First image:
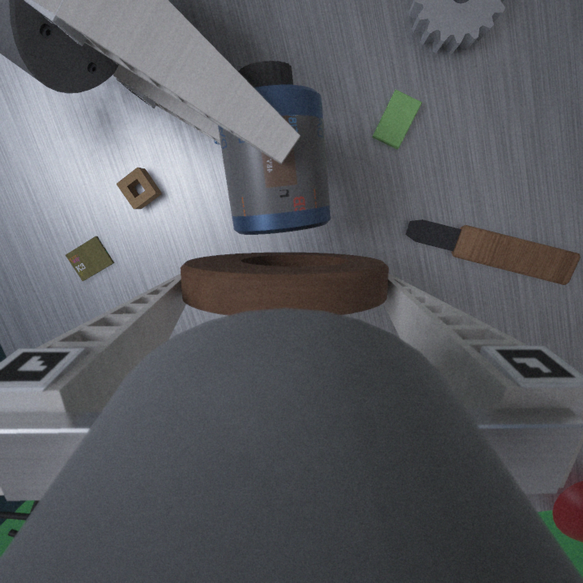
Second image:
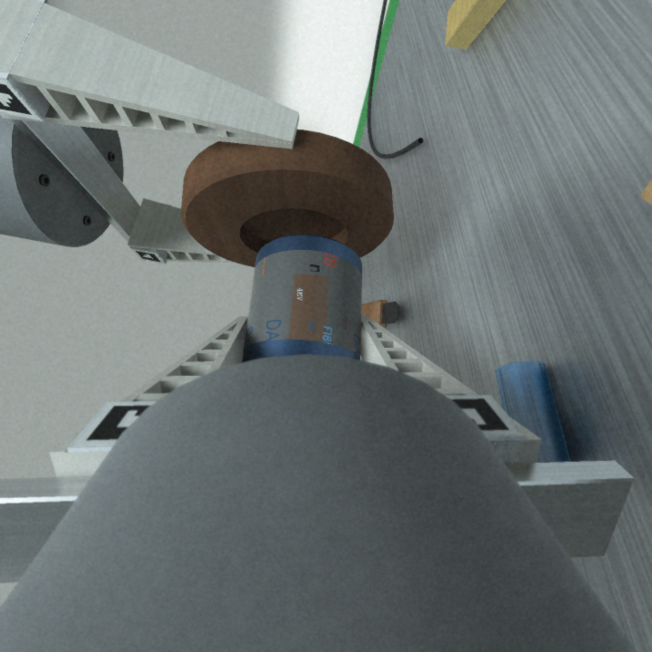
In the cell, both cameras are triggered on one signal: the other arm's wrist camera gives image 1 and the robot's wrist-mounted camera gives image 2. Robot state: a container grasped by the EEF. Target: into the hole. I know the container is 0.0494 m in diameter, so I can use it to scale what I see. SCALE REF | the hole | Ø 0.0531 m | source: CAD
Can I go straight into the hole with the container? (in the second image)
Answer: Not yet. Tilt the container's rear end 5 degrees right and 6 degrees away from the camera, pivoting on its leading end. Shift the container 7.4 mm left and 6.0 mm away from the camera. Then guide it straight in.
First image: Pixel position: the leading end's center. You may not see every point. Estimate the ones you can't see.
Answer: (282, 227)
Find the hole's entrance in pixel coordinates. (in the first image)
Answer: (294, 259)
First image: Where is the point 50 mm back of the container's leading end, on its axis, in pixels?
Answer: (270, 120)
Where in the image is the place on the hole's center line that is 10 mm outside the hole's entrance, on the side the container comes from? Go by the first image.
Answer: (294, 239)
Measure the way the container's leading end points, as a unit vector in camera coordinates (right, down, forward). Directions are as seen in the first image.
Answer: [0.11, 0.95, 0.28]
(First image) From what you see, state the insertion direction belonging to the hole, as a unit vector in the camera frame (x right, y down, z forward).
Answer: [0.00, 0.98, 0.20]
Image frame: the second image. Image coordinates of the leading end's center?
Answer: (309, 262)
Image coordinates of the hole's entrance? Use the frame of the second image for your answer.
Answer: (294, 237)
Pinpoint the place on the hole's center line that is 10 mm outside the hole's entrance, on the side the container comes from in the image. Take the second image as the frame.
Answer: (294, 256)
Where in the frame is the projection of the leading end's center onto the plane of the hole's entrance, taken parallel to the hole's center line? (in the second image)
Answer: (309, 231)
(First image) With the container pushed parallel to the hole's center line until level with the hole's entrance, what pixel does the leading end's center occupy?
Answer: (282, 258)
